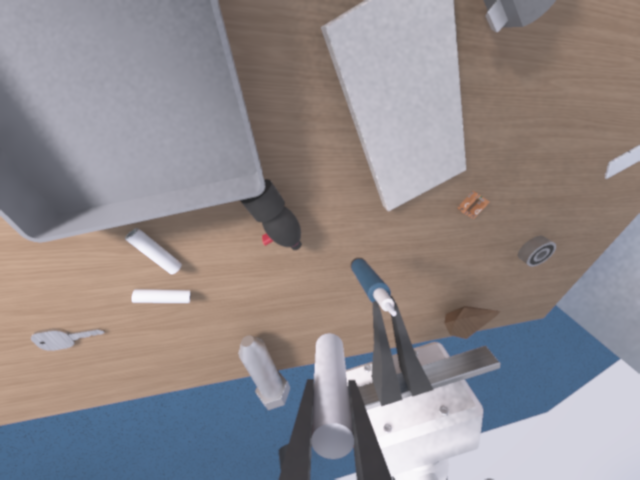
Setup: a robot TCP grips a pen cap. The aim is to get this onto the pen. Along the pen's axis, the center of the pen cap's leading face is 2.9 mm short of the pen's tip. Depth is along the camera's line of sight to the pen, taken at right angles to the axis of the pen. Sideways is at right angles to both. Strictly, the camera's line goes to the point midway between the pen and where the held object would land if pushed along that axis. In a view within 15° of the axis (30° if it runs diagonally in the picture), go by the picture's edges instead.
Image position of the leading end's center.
[329, 345]
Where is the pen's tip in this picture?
[394, 313]
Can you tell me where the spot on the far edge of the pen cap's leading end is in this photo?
[334, 356]
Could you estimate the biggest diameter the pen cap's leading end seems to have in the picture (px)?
27
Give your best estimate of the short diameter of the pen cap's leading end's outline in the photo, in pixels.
24
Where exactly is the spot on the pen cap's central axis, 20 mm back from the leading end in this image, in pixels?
[330, 380]
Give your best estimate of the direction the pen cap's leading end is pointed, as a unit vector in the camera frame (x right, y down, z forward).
[0.01, -0.20, 0.98]
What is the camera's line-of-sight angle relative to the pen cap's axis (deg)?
33
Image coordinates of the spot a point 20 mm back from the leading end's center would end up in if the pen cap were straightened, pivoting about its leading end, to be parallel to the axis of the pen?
[334, 378]
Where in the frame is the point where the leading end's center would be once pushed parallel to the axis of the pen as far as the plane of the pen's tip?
[328, 341]
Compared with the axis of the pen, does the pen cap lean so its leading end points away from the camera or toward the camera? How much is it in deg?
1° toward
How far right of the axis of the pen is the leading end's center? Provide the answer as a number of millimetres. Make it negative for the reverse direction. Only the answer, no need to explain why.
-30
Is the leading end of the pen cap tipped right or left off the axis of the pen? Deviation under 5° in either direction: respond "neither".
neither
